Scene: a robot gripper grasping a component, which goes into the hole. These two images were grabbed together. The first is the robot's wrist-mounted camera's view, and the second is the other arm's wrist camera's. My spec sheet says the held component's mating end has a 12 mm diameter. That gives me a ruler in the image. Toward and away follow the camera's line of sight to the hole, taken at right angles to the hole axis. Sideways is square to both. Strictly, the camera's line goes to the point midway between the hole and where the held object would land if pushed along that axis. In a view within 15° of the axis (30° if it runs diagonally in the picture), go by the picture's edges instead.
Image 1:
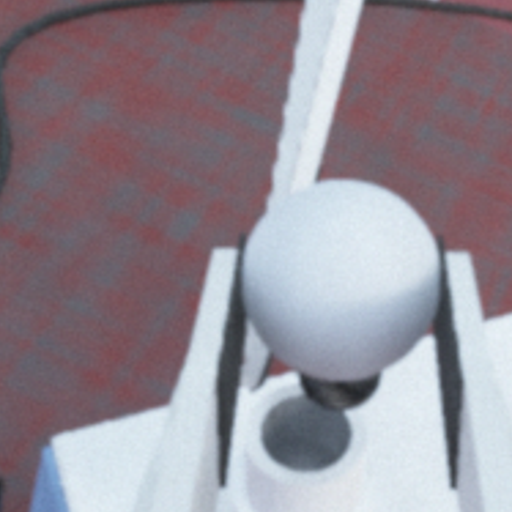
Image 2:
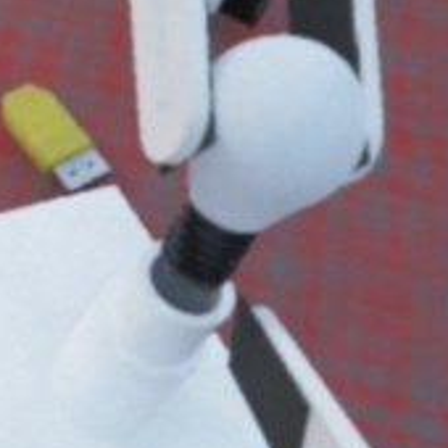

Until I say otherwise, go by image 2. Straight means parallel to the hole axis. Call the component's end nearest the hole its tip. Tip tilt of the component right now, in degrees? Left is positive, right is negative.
-6°

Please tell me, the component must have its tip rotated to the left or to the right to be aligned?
To the left.

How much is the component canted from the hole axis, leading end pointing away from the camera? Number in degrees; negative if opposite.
-10

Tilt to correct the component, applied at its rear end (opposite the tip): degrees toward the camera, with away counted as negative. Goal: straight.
10°

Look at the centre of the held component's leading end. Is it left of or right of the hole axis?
Left

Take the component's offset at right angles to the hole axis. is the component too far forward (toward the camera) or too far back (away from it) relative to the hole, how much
too far forward, 5 mm

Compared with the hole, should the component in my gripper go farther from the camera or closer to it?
It should go farther from the camera.
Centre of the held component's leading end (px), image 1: x=339, y=373
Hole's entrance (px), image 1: x=306, y=432
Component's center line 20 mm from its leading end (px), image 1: x=340, y=304
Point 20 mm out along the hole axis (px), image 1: x=310, y=344
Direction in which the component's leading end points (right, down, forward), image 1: [-0.03, 0.53, 0.85]
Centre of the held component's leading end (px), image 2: x=193, y=264
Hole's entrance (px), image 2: x=185, y=282
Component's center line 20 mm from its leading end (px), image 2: x=253, y=161
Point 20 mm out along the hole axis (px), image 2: x=244, y=207
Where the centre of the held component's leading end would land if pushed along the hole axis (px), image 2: x=167, y=298
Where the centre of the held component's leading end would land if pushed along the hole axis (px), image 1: x=336, y=413

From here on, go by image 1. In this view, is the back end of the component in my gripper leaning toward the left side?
Yes

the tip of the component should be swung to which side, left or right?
left
